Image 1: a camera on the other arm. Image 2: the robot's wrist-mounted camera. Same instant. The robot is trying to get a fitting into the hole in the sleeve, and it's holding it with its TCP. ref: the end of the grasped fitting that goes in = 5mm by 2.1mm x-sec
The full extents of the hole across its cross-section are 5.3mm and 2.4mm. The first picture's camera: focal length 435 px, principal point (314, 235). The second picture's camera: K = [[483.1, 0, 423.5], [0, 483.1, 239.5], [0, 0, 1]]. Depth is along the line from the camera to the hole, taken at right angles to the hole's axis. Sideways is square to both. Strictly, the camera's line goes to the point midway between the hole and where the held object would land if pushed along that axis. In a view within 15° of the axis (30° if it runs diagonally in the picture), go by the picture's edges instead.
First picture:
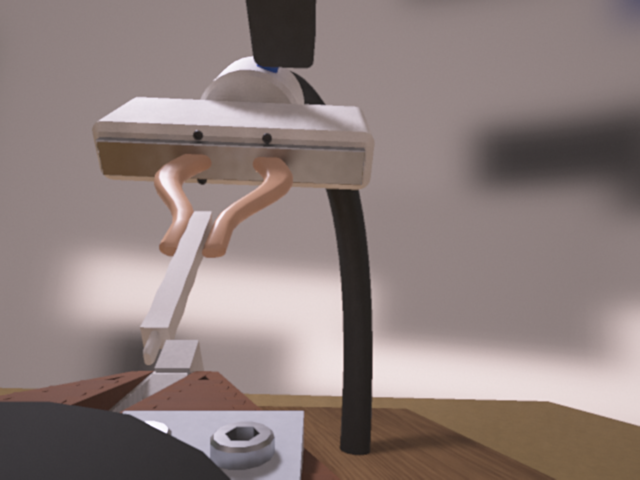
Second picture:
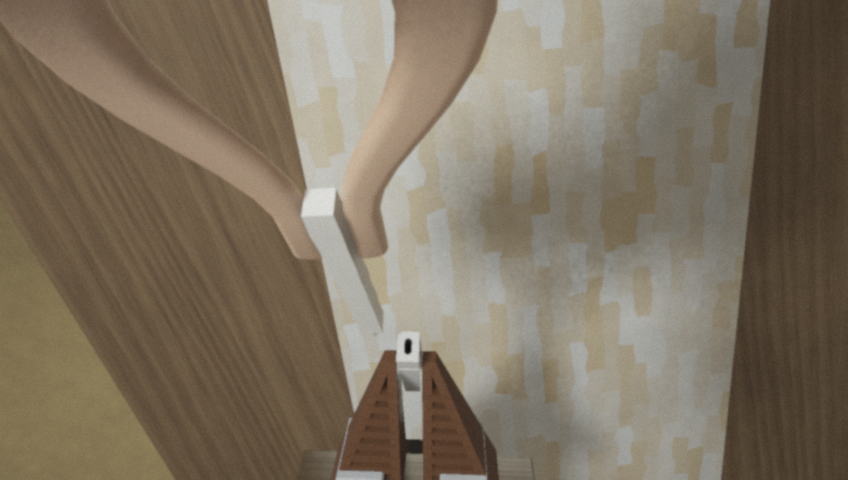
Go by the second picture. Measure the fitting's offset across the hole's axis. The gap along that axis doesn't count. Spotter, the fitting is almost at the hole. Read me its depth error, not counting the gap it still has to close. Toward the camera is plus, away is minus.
-7.2 mm
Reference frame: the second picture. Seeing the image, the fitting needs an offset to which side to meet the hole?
The right
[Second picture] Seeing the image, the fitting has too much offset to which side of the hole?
The left
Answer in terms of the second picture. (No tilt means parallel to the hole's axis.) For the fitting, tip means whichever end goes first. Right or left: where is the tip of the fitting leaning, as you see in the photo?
right
